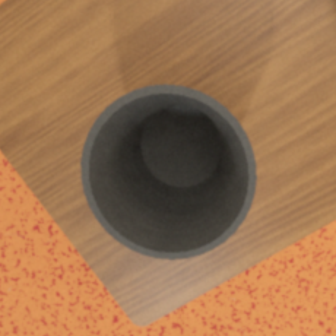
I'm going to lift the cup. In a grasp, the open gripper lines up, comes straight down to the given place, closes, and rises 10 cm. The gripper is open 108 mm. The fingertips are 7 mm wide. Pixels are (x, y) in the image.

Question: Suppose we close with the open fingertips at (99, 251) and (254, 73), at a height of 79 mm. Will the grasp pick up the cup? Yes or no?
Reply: Yes
